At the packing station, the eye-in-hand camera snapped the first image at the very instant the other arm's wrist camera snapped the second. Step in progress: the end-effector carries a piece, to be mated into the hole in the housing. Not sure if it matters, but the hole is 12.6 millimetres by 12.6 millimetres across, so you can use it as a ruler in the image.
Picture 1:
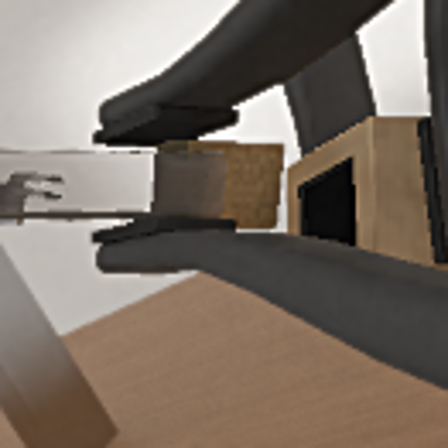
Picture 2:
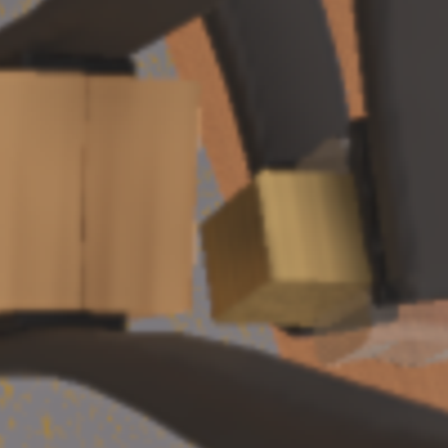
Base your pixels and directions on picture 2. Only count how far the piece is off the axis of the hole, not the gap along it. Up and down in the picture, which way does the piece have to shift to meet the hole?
Up
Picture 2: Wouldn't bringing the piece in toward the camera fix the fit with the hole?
No
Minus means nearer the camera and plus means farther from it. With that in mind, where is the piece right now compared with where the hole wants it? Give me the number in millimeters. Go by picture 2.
-6.8 mm
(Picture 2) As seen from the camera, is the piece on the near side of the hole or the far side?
near
